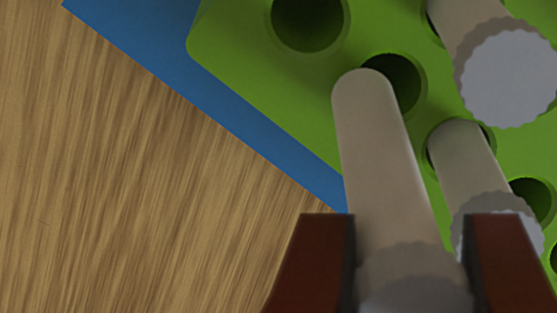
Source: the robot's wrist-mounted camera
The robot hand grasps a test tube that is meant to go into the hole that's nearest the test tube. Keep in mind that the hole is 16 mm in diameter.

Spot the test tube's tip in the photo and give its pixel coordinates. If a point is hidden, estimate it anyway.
[362, 96]
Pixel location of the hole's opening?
[387, 89]
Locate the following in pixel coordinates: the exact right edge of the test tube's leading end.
[389, 89]
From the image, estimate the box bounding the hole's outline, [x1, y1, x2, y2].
[353, 54, 422, 121]
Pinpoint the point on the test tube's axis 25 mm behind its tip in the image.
[374, 145]
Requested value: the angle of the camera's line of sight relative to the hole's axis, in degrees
21
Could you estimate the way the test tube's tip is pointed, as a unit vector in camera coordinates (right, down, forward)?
[-0.12, -0.57, 0.81]
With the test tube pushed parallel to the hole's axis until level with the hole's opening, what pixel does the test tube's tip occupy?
[360, 90]
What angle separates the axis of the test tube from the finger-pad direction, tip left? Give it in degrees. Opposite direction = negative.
7
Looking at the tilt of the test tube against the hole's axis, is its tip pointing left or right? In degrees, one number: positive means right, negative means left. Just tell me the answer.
-1
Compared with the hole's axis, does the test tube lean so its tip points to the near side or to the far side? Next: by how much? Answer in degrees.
2° to the near side
